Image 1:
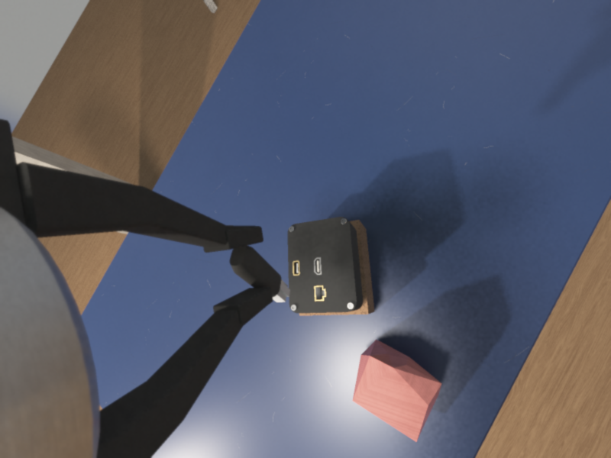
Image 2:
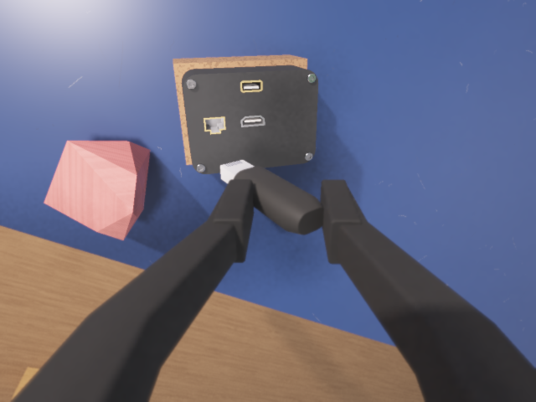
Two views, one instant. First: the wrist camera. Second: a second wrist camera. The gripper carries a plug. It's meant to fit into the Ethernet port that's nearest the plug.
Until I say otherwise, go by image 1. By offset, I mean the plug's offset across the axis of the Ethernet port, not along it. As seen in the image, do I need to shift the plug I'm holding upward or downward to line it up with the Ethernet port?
upward
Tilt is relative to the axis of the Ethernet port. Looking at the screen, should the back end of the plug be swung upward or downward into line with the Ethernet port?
downward
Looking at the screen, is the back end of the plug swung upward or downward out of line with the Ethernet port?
upward
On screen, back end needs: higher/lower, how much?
Lower, 20°
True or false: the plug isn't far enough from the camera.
True
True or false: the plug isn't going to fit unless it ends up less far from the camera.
False
